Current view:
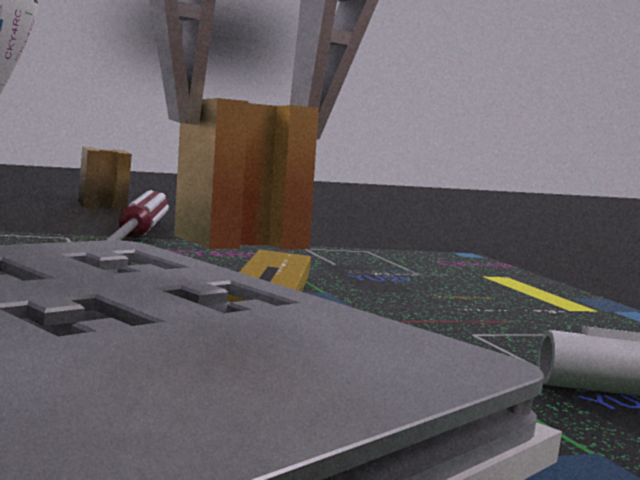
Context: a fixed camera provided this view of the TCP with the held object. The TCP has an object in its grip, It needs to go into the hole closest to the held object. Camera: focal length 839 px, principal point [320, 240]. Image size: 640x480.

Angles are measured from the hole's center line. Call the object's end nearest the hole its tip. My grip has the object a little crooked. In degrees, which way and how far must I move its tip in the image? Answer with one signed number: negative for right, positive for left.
3°
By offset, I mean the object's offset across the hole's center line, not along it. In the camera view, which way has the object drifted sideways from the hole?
To the right
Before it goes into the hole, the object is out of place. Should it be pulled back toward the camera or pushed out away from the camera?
Pushed out
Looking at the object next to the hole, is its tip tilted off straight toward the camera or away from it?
Its tip is tilted off toward the camera.
